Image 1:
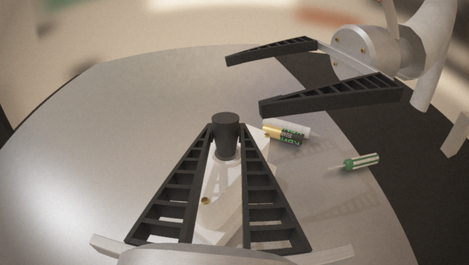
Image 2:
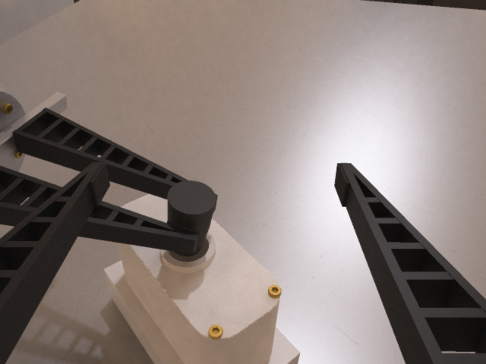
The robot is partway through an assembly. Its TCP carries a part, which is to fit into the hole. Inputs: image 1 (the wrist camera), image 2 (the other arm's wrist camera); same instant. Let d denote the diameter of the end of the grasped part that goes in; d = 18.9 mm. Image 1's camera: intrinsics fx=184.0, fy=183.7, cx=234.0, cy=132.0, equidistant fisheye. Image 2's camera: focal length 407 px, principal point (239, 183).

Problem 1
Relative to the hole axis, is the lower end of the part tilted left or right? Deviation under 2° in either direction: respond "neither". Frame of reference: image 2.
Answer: left

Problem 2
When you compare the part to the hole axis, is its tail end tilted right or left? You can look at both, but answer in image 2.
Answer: right

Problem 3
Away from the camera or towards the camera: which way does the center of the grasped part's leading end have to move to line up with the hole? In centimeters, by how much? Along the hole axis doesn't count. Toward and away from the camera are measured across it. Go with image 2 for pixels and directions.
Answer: towards, 0.02 cm

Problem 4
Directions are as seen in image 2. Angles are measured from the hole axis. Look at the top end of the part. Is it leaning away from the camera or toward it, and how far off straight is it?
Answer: Toward the camera, 4 degrees
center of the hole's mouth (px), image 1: (226, 152)
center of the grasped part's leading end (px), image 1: (226, 152)
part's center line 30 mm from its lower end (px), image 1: (225, 118)
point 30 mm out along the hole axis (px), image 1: (224, 122)
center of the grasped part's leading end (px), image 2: (186, 243)
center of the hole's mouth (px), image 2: (188, 245)
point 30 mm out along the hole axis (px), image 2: (184, 197)
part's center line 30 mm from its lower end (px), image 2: (191, 197)
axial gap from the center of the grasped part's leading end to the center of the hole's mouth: 0.12 cm
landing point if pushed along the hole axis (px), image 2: (186, 245)
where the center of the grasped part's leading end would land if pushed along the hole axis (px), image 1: (226, 153)

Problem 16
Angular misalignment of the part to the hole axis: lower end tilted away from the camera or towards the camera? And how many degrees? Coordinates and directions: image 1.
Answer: towards, 8°

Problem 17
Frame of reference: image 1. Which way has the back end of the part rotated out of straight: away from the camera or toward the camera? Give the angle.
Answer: Away from the camera, 8°

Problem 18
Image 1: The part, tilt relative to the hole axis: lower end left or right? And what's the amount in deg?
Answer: left, 1°
